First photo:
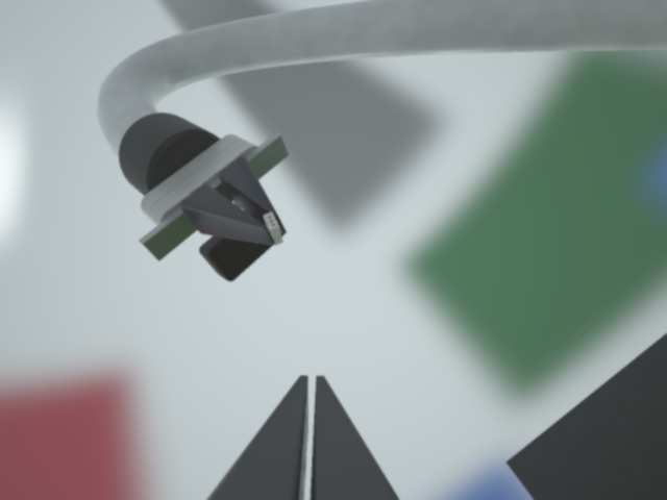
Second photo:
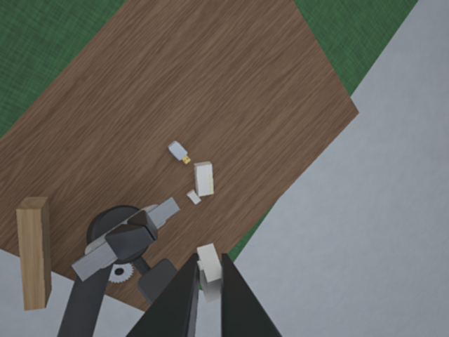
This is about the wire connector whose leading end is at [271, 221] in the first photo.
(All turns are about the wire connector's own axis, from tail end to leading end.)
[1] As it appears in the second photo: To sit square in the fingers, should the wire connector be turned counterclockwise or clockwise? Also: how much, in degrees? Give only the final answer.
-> 19.5° clockwise

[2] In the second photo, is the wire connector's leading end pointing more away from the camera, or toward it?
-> Away
